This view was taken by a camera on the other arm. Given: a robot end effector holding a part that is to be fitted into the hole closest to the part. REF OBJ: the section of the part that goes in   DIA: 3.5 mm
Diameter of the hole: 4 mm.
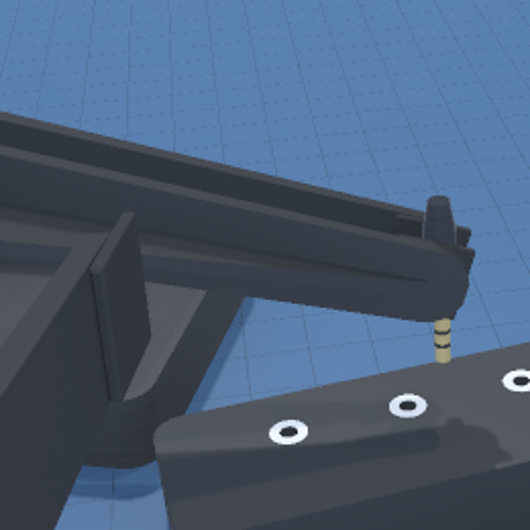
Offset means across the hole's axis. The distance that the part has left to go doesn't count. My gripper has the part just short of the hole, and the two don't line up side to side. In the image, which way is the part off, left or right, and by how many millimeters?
Right, 8 mm
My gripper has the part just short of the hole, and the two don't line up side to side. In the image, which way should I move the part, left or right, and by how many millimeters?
Left, 8 mm
